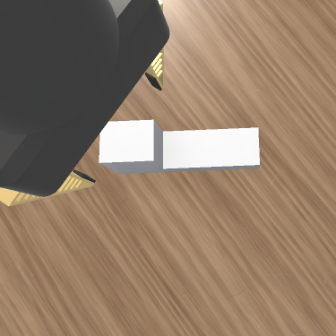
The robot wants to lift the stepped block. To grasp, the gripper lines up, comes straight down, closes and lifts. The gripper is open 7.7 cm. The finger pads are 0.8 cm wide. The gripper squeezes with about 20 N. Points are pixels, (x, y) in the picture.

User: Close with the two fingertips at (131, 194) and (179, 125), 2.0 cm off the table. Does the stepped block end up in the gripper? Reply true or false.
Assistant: false
